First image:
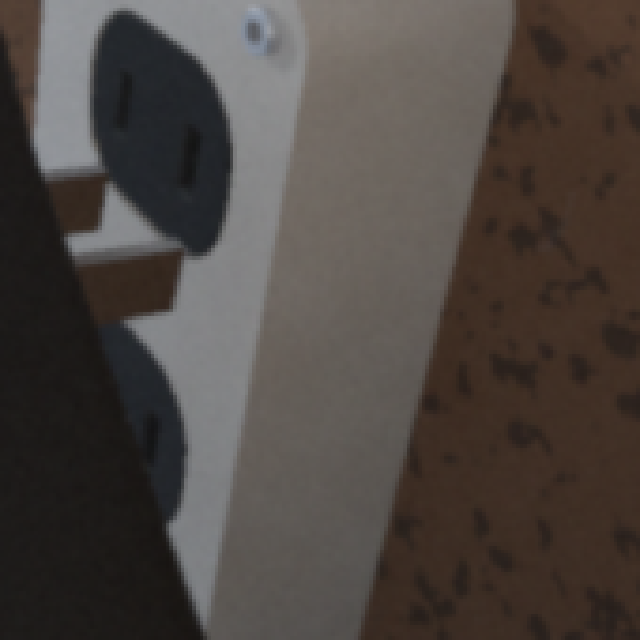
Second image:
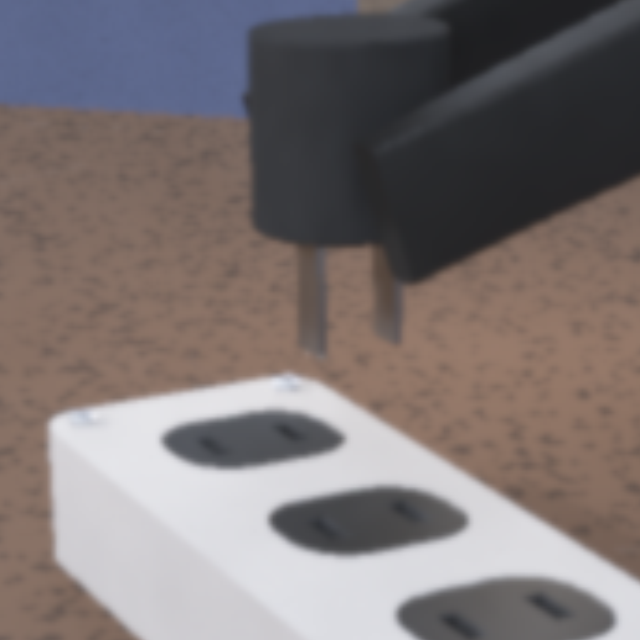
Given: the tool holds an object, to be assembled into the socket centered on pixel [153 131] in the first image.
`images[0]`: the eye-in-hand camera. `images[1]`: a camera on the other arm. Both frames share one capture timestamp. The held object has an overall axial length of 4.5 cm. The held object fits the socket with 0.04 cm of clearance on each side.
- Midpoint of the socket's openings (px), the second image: x=252, y=438
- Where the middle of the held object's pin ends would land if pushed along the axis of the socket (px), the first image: x=249, y=211
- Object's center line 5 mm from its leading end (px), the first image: x=88, y=242
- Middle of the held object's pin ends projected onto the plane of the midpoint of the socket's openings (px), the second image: x=349, y=419
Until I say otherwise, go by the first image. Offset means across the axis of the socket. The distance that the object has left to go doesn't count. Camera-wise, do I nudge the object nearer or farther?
farther
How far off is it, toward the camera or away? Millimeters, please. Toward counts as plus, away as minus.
+13.9 mm
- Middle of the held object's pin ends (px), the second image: x=350, y=347
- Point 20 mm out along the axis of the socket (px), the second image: x=252, y=306
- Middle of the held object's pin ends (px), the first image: x=139, y=233
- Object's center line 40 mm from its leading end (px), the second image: x=348, y=68
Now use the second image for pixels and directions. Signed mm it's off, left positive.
-14.4 mm
